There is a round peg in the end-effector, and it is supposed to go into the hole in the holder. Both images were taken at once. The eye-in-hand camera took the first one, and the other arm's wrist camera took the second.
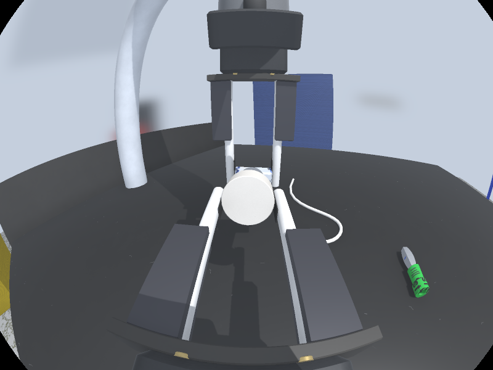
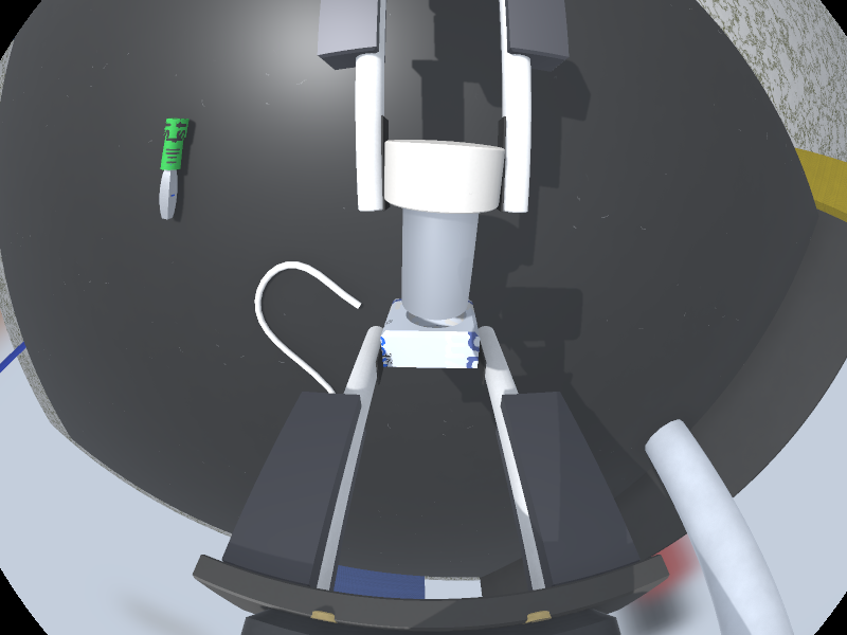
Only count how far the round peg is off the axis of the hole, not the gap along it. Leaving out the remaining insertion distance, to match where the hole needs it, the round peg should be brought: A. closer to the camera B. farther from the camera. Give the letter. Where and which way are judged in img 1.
B
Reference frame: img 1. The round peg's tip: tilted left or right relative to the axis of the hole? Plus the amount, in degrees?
right, 3 degrees
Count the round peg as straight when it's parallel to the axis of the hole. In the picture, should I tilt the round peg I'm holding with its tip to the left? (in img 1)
Yes
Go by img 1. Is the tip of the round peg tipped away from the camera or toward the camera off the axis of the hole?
away
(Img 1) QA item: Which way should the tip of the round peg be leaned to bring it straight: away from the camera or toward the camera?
The tip should be leaned 8° toward the camera.
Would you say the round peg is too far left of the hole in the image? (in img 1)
No
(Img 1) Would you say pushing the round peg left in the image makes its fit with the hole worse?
No
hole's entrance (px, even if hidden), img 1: (250, 187)
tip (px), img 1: (251, 179)
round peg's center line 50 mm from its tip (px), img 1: (248, 198)
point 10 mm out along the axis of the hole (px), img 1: (250, 192)
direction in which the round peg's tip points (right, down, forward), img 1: [0.06, -0.28, 0.96]
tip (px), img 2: (434, 301)
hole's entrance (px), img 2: (436, 313)
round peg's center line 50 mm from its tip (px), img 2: (443, 165)
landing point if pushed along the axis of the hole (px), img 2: (434, 330)
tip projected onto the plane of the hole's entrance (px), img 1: (251, 174)
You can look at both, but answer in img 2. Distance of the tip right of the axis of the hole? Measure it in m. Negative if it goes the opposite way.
-0.0006
